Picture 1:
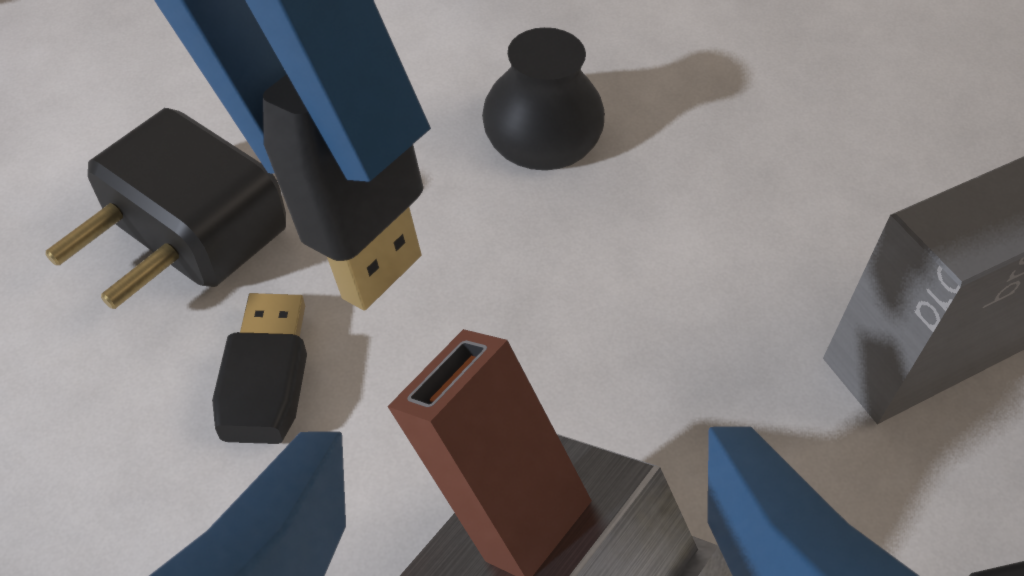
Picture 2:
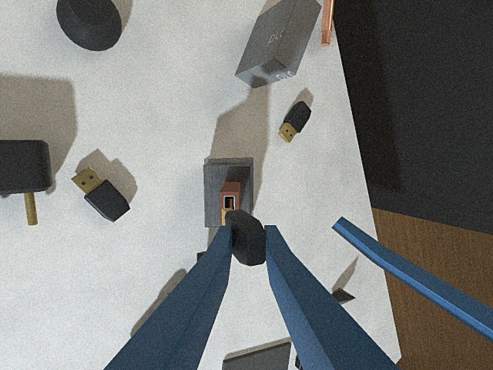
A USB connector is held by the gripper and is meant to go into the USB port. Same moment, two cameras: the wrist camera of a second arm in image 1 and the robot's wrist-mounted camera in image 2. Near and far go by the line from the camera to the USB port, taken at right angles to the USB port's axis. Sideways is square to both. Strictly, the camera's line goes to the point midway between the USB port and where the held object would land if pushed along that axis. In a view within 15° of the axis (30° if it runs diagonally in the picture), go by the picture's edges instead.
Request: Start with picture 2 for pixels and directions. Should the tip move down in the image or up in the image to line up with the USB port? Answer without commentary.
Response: up
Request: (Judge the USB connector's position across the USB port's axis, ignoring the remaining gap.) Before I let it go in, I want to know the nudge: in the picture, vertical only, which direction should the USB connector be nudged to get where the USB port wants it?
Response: Up
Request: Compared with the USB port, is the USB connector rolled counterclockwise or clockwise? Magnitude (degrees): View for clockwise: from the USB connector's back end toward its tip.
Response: 1° counterclockwise
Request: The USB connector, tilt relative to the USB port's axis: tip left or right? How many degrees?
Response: 22° left
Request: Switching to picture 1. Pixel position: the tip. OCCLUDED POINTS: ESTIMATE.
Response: (382, 277)
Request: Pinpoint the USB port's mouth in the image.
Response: (447, 372)
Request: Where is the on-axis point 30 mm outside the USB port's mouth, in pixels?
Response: (352, 208)
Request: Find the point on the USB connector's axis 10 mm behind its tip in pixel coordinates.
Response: (366, 225)
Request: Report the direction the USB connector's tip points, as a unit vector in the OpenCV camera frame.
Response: [0.11, 0.66, 0.75]
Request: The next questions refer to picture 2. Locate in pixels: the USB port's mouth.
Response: (229, 208)
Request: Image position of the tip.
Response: (226, 220)
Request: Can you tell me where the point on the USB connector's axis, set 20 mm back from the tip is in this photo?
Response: (241, 234)
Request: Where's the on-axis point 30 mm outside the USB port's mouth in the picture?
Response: (224, 225)
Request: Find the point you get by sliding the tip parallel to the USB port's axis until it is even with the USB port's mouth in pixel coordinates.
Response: (229, 210)
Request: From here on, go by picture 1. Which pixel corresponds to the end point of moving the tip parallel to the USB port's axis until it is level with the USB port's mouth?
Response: (441, 378)
